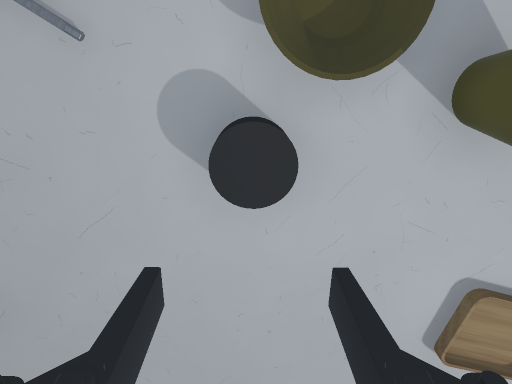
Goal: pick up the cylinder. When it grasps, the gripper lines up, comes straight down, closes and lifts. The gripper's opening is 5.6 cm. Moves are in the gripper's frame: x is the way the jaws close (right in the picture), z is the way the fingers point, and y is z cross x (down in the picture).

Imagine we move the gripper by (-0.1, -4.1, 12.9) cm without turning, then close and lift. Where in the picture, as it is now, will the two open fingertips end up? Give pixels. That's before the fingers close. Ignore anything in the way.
(206, 117) and (288, 118)

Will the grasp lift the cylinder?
No.
